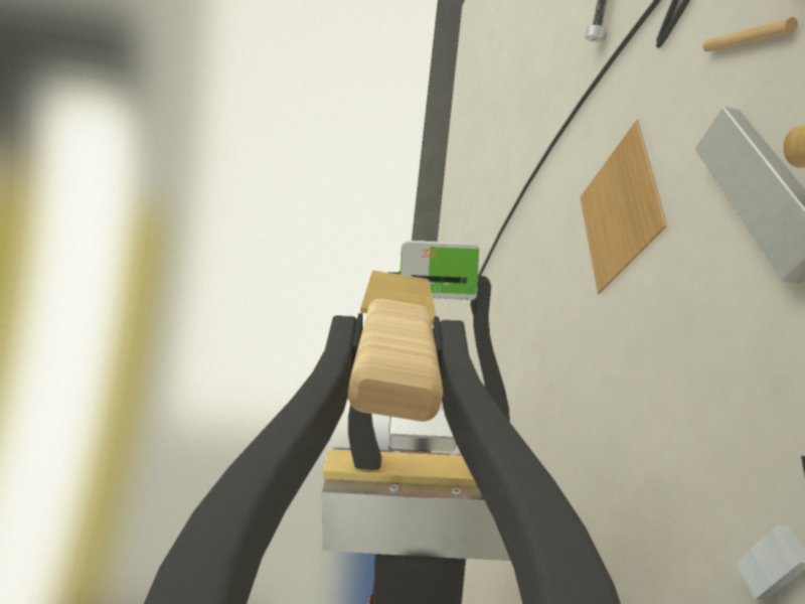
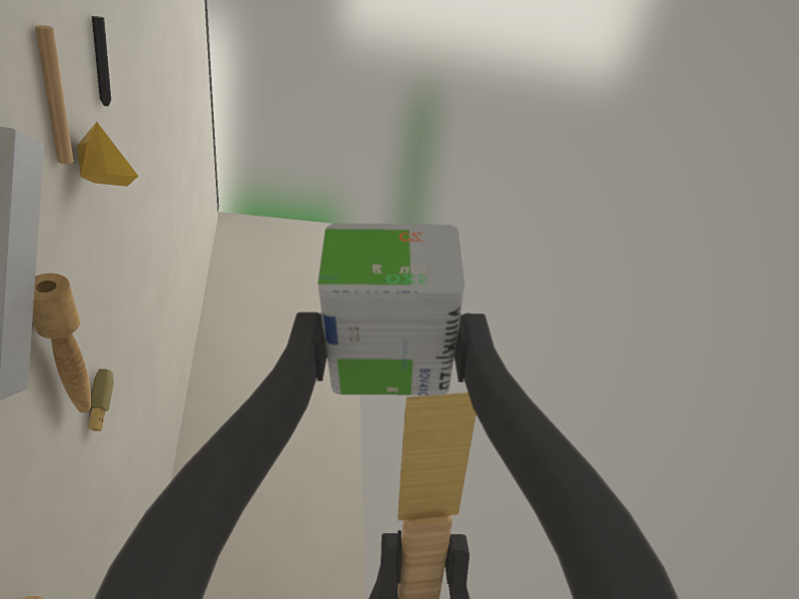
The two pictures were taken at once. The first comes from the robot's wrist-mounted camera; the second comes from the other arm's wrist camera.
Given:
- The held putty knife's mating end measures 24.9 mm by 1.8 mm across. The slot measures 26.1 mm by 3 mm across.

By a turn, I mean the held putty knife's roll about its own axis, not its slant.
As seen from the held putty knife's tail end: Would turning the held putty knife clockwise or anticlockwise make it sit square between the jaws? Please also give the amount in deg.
Anticlockwise, 8°
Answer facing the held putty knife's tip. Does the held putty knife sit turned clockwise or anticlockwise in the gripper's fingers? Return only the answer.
Anticlockwise
